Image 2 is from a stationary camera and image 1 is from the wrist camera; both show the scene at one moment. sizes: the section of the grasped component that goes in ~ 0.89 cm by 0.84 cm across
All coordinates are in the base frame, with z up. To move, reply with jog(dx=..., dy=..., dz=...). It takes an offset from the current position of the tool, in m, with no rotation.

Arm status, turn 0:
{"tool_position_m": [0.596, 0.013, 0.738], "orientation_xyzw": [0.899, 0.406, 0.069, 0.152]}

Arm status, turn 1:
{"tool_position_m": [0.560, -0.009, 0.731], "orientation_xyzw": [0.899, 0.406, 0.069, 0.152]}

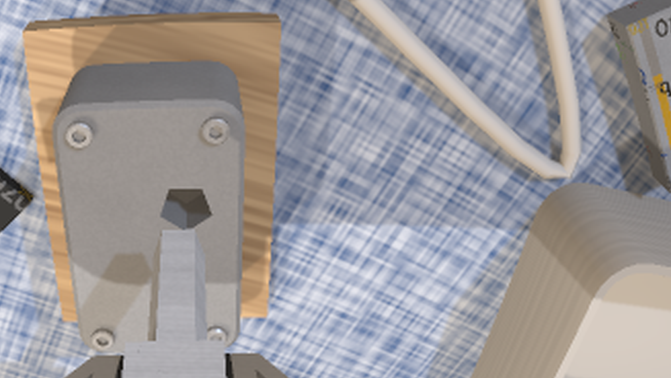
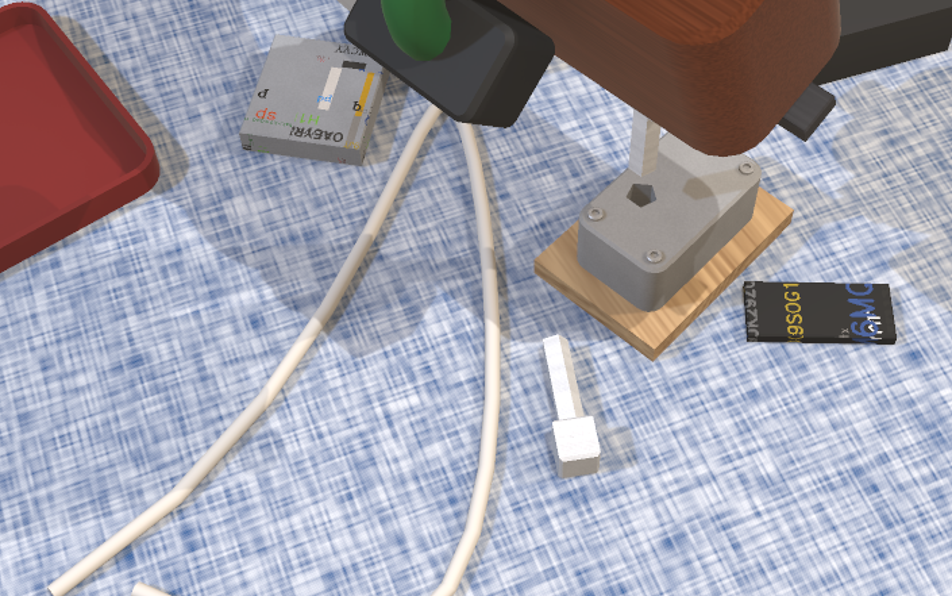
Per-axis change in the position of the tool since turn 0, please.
[-0.036, -0.022, -0.007]

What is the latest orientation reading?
[0.899, 0.406, 0.069, 0.152]

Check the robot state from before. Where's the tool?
[0.560, -0.009, 0.731]
